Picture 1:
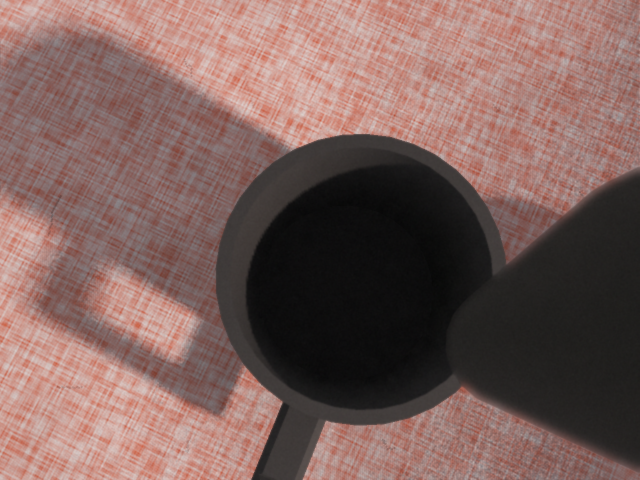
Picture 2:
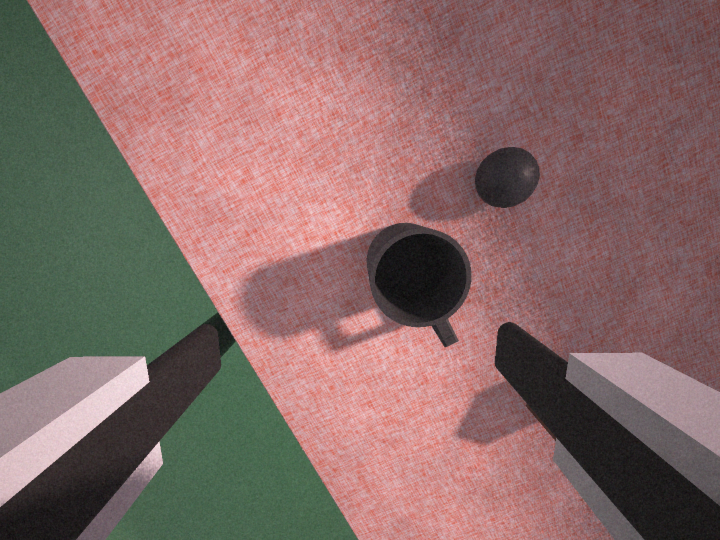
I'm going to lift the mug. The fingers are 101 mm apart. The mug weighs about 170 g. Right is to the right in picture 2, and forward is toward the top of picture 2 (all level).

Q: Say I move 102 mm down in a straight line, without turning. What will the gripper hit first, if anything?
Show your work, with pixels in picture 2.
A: Path of the gripper's tip: (358, 347) to (357, 280)
Height above the table: 172 mm to 70 mm
Nothing is in the way.
Answer: Nothing
